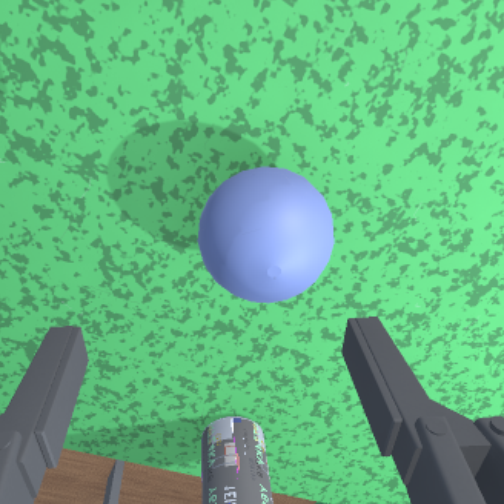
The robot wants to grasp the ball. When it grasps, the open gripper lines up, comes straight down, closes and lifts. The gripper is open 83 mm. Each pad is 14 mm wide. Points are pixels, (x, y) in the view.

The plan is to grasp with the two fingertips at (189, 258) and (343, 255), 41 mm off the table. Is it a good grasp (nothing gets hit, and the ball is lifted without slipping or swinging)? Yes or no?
Yes
